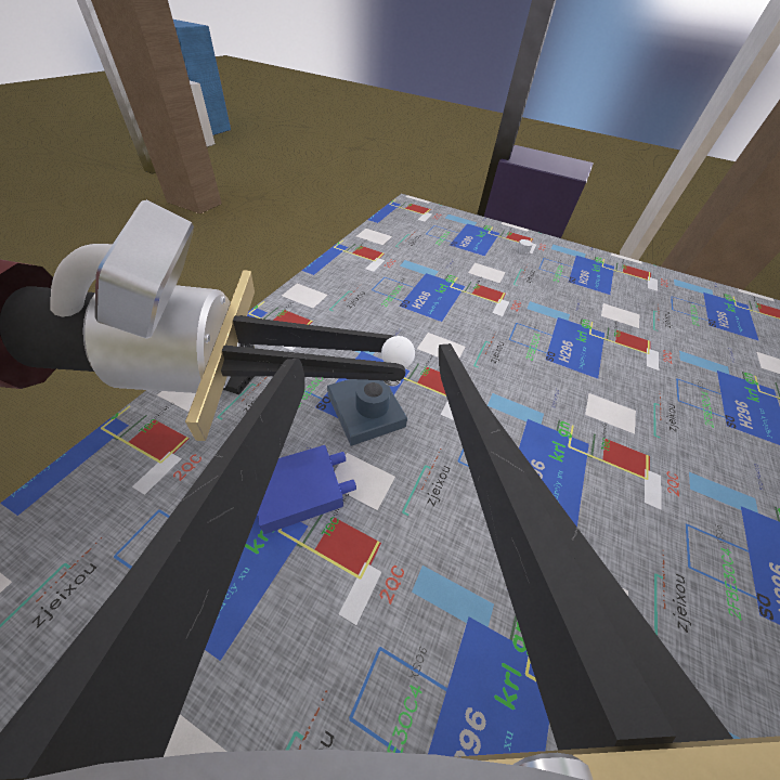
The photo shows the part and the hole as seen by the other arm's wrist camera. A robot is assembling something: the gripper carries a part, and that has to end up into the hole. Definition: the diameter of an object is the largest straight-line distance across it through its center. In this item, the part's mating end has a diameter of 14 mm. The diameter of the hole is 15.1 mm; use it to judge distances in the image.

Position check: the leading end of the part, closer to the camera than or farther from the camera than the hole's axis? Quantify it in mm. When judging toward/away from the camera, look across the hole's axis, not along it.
Closer, 5 mm
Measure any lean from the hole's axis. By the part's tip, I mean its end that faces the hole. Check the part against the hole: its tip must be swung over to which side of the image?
Right
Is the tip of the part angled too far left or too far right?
Too far left
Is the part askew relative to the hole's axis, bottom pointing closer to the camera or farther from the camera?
Farther
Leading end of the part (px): (391, 379)
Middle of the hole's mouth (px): (373, 389)
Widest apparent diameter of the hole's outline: 19 px
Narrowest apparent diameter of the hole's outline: 14 px
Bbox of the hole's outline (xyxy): [363, 382, 382, 397]
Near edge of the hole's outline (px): (372, 397)
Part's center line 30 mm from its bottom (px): (398, 351)
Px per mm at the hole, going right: 1.3
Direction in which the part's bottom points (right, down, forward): [-0.15, 0.60, 0.78]
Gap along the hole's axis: 19 mm
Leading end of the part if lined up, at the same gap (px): (374, 372)
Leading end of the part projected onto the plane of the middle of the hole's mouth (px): (389, 396)
